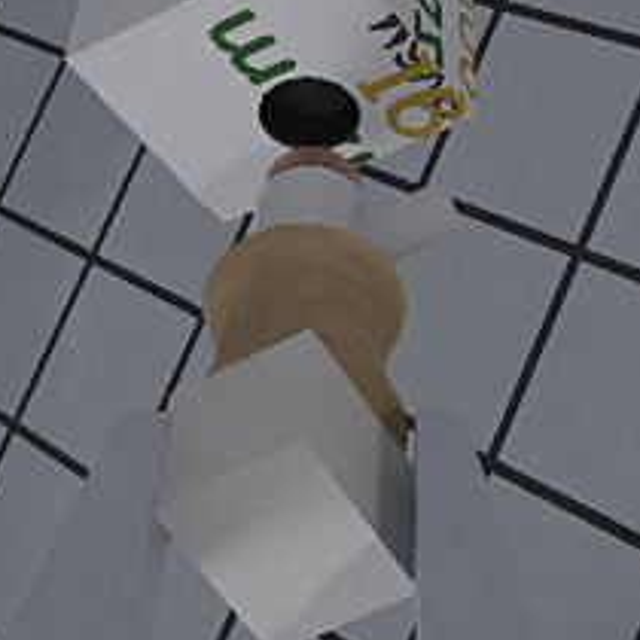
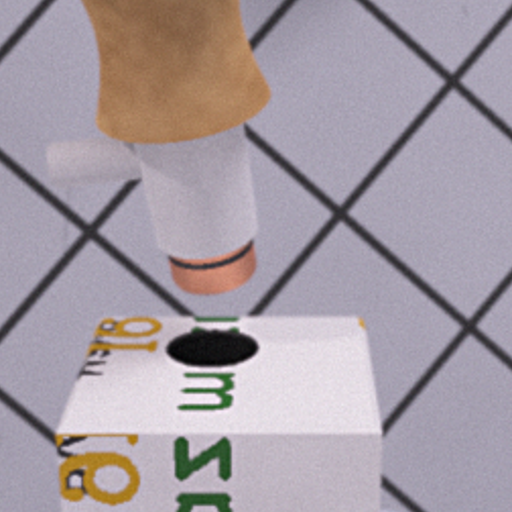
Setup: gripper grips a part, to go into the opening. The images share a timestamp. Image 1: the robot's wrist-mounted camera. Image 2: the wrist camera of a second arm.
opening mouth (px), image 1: (309, 114)
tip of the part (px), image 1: (313, 185)
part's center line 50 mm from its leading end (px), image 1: (290, 507)
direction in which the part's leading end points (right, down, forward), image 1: [0.00, -0.46, 0.89]
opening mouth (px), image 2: (212, 347)
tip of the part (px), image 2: (215, 272)
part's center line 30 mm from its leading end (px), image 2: (171, 40)
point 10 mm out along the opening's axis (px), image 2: (210, 271)
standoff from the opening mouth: 9 mm
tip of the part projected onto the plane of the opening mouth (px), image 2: (216, 340)
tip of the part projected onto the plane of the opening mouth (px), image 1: (317, 128)
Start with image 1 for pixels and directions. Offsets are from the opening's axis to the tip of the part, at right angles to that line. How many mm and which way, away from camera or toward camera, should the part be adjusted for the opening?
2 mm toward the camera.
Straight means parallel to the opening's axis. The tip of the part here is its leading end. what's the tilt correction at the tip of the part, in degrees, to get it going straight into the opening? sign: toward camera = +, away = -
+13°
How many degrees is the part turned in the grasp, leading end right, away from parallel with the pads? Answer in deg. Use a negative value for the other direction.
0
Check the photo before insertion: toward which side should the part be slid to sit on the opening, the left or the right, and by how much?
The left, 1 mm
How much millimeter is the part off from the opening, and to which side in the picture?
1 mm to the right
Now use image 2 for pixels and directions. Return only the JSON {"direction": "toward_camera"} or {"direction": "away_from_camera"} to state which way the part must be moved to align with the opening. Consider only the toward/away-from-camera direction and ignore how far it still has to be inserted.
{"direction": "toward_camera"}
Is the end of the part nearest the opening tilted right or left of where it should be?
right
